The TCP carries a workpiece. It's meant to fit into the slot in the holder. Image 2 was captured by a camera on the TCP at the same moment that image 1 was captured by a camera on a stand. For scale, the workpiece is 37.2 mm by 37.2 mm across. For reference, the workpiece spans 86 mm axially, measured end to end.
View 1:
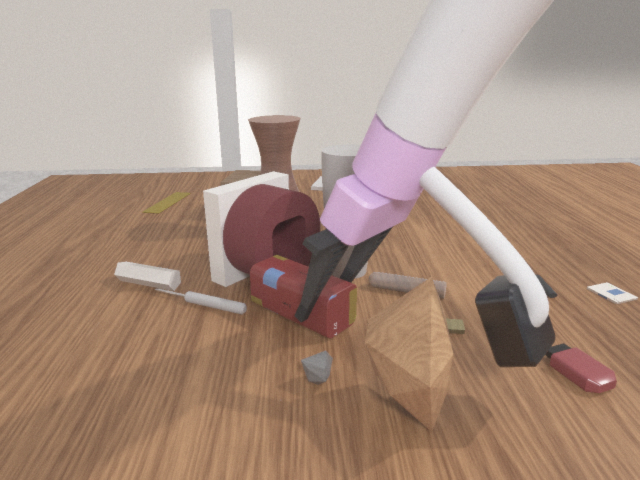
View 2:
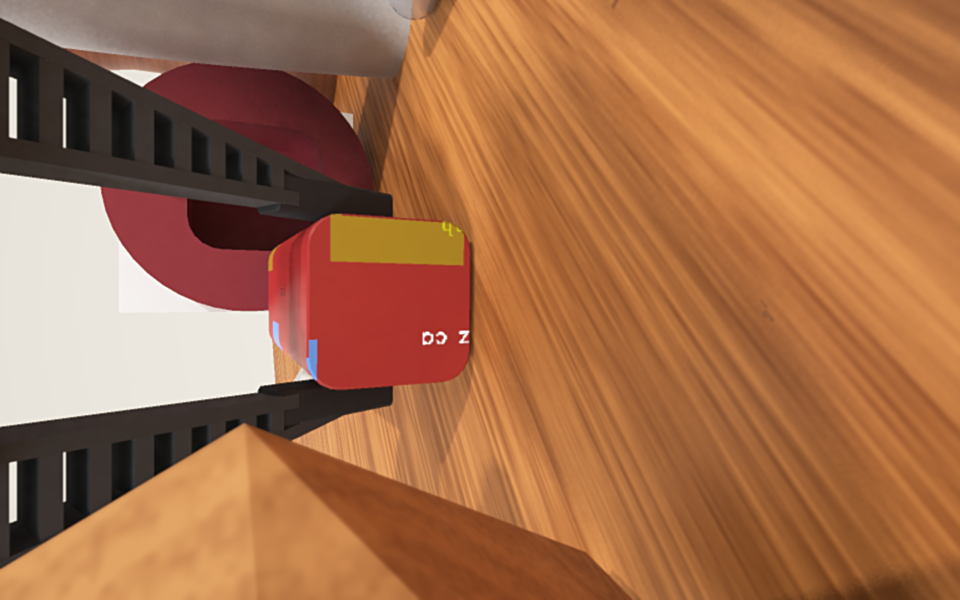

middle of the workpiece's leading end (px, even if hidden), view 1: (265, 278)
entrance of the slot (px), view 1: (289, 241)
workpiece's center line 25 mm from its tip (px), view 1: (286, 287)
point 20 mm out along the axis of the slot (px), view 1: (306, 247)
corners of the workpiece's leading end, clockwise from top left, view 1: (249, 266), (279, 253), (280, 289), (251, 304)
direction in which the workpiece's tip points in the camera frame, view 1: [-0.74, -0.24, 0.62]
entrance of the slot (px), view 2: (258, 187)
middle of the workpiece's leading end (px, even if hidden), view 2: (323, 295)
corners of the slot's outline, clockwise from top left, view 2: (187, 114), (323, 132), (323, 253), (187, 248)
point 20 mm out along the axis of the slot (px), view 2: (262, 176)
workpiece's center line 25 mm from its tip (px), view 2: (337, 297)
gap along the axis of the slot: 0.63 cm
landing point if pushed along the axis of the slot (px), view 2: (320, 295)
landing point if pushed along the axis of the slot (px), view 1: (260, 276)
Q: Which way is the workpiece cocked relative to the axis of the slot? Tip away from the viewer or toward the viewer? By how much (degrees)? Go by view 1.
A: 0°
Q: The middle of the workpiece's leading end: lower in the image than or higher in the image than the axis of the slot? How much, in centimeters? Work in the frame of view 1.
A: 3.83 cm lower
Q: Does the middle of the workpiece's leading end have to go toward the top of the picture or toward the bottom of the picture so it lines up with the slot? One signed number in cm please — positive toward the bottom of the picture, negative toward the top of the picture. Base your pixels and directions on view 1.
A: -3.83
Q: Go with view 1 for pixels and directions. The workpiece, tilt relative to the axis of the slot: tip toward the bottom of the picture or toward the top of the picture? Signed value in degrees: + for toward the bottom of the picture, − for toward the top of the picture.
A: -1
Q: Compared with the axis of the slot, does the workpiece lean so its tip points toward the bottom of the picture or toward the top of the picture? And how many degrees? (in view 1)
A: 1° up
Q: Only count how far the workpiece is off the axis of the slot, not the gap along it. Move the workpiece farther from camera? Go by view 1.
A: Yes
